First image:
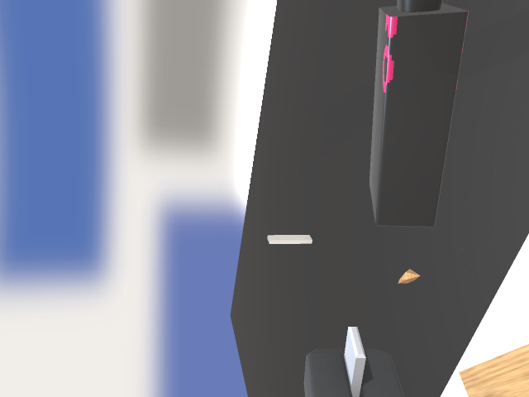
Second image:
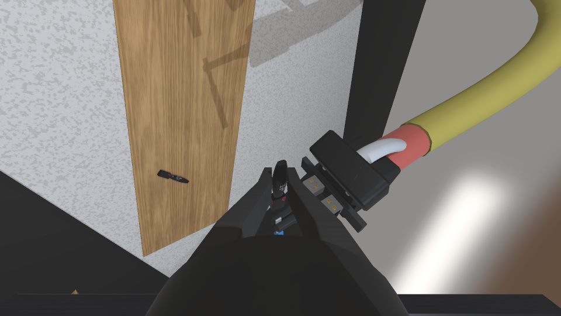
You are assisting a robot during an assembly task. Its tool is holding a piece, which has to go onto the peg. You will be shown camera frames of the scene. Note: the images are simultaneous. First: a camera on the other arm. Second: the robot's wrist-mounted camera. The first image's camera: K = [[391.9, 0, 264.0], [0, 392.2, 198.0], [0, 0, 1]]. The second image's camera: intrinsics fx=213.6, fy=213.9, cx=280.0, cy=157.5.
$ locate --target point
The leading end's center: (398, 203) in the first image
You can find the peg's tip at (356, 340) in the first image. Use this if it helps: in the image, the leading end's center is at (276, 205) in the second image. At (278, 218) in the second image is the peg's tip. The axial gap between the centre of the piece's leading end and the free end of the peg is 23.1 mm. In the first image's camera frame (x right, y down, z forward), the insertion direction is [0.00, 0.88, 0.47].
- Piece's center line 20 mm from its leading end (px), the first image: (416, 22)
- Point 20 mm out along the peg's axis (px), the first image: (374, 225)
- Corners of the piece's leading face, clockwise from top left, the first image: (368, 183), (418, 183), (435, 228), (375, 227)
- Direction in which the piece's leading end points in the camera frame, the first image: [0.08, 0.87, 0.49]
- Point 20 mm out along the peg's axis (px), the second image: (278, 209)
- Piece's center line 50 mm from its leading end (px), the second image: (280, 176)
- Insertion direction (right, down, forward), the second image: [0.00, 0.61, 0.79]
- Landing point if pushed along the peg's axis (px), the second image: (276, 216)
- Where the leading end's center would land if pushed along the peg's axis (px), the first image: (373, 340)
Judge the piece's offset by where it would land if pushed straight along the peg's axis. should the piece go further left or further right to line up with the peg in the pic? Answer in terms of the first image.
further left
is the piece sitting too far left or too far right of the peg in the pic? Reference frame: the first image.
too far right
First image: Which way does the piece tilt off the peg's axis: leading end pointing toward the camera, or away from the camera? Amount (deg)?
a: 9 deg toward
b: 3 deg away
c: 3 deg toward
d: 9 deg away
b
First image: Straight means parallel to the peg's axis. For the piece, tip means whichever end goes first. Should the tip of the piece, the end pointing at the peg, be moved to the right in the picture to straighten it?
No
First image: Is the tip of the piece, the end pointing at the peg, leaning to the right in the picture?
Yes
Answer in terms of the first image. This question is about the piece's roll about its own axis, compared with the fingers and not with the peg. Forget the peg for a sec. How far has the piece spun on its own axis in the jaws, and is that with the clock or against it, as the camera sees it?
23 degrees against the clock
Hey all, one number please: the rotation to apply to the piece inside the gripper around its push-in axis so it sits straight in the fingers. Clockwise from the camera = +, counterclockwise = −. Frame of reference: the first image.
23°
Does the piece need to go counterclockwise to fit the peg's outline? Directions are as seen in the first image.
Yes
